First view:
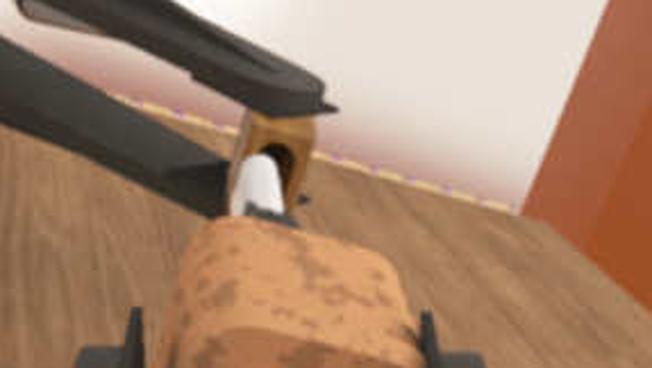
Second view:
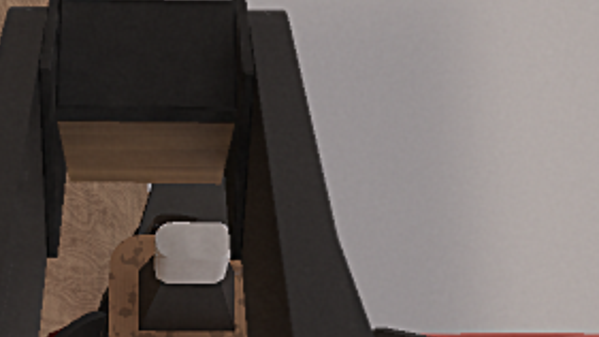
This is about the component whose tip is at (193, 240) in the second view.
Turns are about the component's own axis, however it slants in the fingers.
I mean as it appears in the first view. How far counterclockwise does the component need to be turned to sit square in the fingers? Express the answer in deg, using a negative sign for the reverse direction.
16
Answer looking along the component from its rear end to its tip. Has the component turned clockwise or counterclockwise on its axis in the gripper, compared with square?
Clockwise
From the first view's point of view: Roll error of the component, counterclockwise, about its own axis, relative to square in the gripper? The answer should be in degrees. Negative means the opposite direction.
-16
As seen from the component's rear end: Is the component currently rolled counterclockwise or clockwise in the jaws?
Clockwise
